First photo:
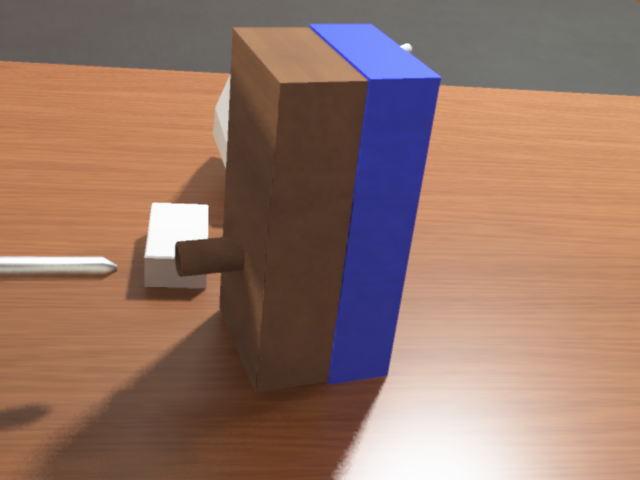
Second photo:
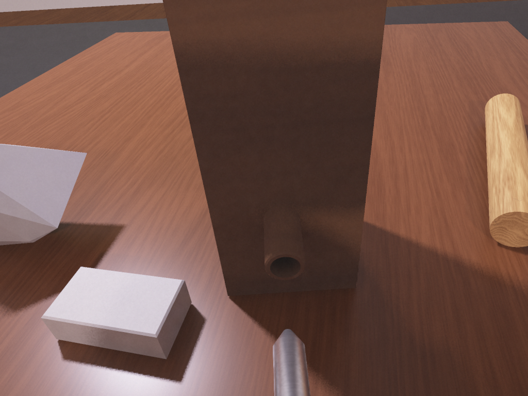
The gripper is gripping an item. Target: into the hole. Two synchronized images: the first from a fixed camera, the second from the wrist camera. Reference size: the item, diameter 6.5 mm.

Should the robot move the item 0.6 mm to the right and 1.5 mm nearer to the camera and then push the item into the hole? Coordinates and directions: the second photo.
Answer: Not yet. Swing the item's tail end 7° further from the camera, pivoting on its tip. Then make that move, and guide it straight in.

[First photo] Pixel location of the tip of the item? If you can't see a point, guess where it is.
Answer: (116, 268)

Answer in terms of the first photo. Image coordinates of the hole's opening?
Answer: (177, 259)

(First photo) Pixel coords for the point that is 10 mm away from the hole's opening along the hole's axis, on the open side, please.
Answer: (141, 262)

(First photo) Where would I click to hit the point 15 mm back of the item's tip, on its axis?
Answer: (59, 268)

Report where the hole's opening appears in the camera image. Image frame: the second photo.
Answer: (285, 267)

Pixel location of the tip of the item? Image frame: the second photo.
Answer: (287, 332)

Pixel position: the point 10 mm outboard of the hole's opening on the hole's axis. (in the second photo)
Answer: (288, 301)

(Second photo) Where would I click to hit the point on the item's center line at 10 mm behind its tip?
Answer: (290, 375)

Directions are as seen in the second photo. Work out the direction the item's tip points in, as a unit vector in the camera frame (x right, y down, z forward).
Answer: [-0.01, -0.52, 0.85]

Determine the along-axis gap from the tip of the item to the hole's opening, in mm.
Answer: 16.7

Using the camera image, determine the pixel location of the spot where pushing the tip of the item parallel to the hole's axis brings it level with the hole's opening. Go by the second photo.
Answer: (283, 271)

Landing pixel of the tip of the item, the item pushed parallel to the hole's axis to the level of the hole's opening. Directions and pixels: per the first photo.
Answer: (177, 262)

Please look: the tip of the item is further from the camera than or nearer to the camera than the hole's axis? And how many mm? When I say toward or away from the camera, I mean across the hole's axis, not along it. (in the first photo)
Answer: 1.3 mm further
